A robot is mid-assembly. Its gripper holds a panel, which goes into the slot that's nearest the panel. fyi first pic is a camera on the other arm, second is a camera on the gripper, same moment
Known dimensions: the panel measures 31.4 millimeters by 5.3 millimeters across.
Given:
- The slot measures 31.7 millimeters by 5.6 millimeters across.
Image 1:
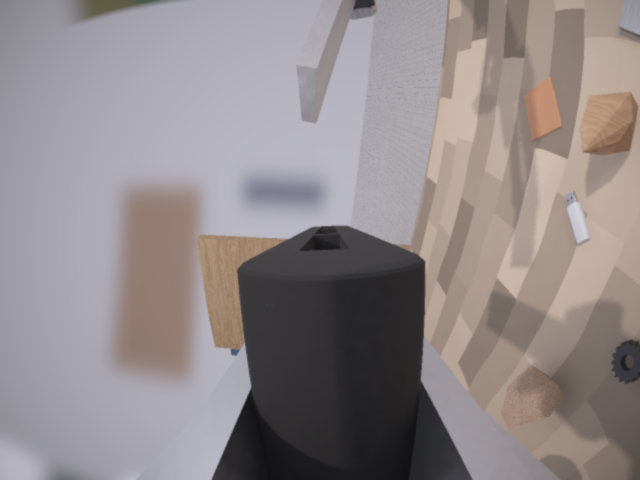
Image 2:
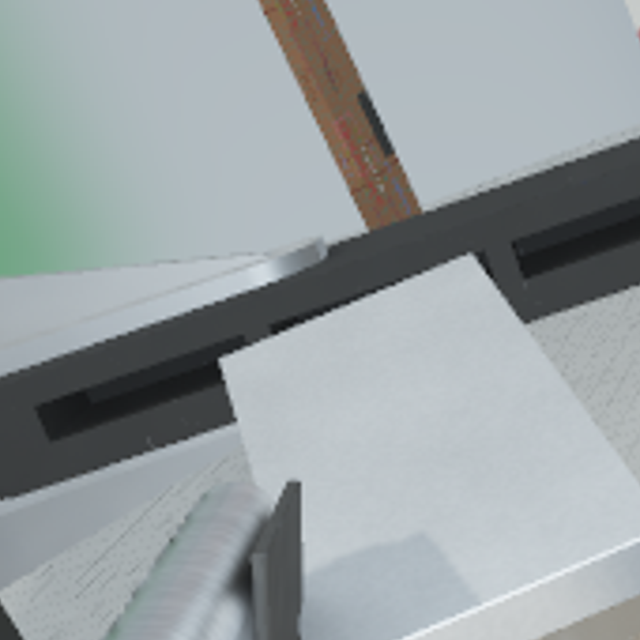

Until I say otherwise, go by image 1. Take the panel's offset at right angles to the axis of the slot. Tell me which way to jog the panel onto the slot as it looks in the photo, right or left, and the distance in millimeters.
Right, 4 millimeters
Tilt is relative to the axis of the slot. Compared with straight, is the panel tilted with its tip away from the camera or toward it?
It's tilted with its tip toward the camera.
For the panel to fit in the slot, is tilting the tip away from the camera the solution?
Yes
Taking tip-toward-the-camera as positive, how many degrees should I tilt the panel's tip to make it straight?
-9 degrees
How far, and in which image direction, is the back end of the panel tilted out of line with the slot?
17° to the right
